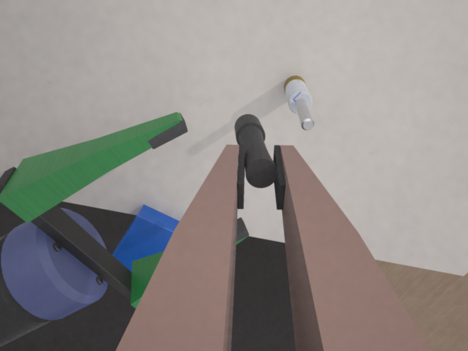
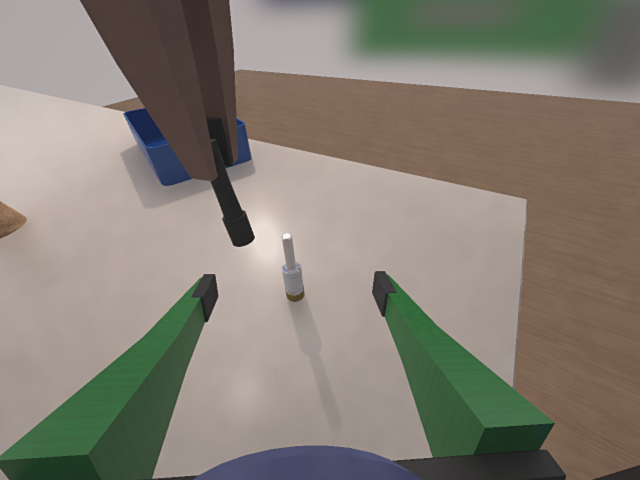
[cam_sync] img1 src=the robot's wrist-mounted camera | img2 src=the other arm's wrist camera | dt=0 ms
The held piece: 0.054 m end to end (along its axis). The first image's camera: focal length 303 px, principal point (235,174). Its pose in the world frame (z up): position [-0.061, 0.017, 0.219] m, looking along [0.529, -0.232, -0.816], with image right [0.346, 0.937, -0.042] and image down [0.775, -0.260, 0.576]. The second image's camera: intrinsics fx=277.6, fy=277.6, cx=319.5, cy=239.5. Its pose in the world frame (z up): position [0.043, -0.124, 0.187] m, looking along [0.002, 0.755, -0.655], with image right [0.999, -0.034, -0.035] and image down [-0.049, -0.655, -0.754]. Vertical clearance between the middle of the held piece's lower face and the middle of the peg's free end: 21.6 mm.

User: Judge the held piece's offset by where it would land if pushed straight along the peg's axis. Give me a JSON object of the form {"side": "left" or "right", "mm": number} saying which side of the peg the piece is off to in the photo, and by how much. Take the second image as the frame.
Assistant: {"side": "left", "mm": 26}
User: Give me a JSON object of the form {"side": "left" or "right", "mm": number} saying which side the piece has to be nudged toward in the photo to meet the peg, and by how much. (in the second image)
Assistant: {"side": "right", "mm": 26}
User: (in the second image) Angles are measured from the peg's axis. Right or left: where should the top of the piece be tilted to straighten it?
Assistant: right
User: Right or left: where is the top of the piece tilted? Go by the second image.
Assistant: left
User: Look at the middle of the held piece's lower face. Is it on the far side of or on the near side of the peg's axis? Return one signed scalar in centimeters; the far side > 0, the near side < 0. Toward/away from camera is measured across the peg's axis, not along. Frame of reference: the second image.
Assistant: -2.3
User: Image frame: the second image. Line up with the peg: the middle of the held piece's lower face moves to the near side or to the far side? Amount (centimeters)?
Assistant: Far side, 2.3 cm
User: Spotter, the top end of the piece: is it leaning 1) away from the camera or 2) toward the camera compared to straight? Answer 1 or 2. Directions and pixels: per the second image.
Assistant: 1
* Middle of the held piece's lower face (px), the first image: (247,127)
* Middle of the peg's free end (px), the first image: (308,125)
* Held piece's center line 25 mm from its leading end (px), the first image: (252,143)
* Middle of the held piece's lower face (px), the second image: (243,240)
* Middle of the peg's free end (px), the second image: (286,236)
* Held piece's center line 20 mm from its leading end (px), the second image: (231,209)
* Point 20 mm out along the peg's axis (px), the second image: (283,212)
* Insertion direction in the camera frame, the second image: [0.04, 0.75, 0.66]
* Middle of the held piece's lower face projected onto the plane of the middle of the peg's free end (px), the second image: (251,267)
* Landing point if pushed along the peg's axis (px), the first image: (248,109)
